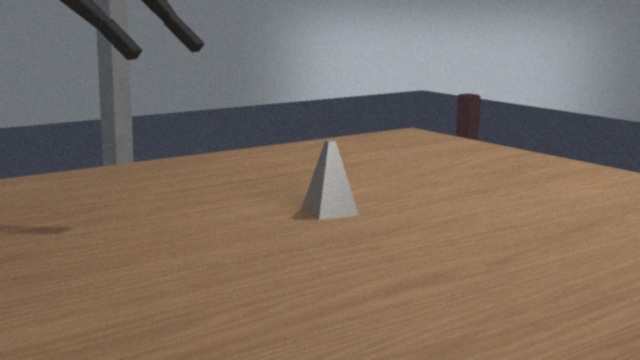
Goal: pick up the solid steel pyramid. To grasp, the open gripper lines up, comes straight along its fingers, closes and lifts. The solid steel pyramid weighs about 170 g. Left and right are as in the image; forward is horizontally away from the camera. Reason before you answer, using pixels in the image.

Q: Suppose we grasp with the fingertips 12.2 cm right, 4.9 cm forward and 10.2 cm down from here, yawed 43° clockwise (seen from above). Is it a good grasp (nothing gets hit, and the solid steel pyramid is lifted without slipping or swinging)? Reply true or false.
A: Open fingertips: (310, 190) and (386, 183)
Their height above the table: 1.8 cm
Way in: clear.
The fingers overlap it by 1.3 cm from their tips.
Width at the pads: 2.3 cm
Once gripped, the pads press on it about 15° from head-on.
Weight: about 170 g
Center of mass: (329, 191)
The pads can hold that.
Answer: true
